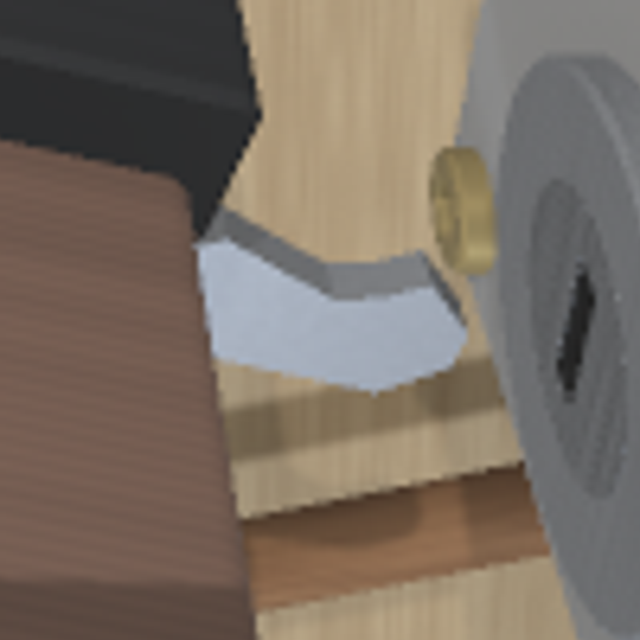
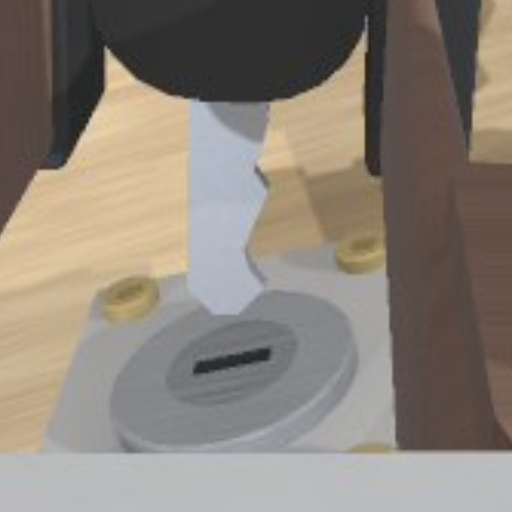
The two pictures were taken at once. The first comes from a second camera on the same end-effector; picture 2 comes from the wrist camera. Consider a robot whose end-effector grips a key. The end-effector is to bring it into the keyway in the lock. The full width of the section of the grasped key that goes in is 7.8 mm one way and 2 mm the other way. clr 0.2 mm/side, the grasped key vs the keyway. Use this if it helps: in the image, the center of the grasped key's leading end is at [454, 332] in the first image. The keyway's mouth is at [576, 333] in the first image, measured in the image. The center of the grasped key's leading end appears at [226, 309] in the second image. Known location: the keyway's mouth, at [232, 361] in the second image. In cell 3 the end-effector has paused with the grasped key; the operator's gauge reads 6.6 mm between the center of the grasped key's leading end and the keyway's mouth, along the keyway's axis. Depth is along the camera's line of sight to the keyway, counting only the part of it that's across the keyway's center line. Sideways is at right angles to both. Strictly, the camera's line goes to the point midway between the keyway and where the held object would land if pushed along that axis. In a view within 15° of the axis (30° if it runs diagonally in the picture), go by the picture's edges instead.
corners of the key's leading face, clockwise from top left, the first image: [458, 298], [468, 335], [450, 367], [440, 330]
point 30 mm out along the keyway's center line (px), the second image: [161, 99]

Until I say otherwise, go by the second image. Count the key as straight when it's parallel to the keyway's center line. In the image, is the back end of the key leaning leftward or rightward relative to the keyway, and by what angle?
Rightward, 14°

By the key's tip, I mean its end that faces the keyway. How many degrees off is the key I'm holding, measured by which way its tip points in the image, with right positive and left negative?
-14°
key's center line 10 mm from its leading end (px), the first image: [267, 292]
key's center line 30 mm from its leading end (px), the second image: [232, 28]

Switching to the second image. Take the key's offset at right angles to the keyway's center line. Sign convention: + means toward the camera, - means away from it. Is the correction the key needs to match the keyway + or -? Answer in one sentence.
The correction is -.

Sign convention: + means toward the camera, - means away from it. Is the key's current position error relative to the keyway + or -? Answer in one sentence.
The error is +.
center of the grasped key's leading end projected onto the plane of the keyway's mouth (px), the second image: [241, 364]
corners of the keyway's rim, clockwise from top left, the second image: [195, 362], [271, 346], [270, 360], [192, 376]
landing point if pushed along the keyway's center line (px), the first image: [584, 334]
